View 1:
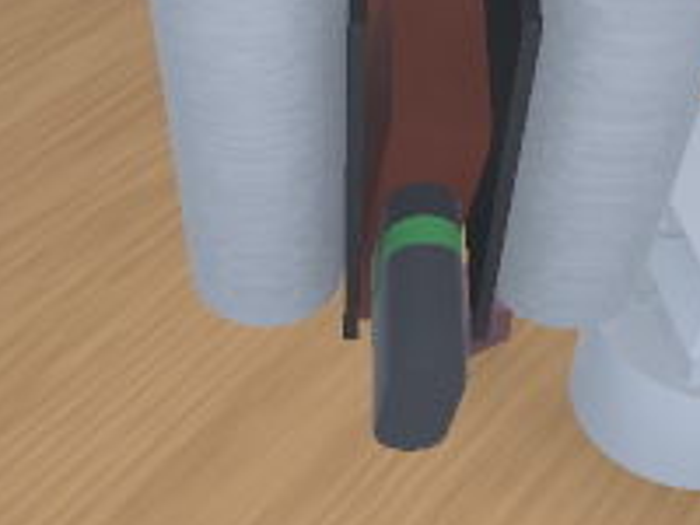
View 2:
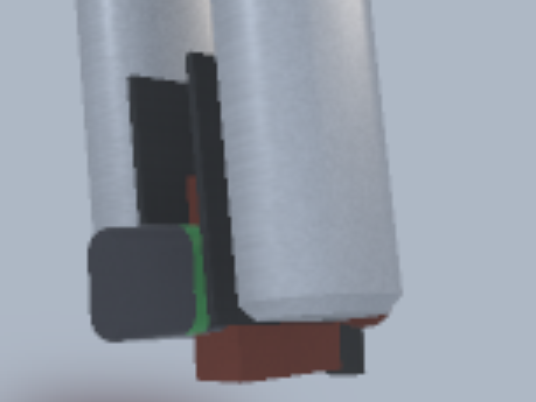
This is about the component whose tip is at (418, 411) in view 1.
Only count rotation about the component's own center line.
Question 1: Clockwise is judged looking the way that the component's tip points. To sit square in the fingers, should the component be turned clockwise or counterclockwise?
Clockwise
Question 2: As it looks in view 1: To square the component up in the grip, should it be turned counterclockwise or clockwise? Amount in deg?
Counterclockwise, 6.8°
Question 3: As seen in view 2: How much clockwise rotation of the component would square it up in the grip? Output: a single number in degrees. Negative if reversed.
-6.8
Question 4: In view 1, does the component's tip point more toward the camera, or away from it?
Toward
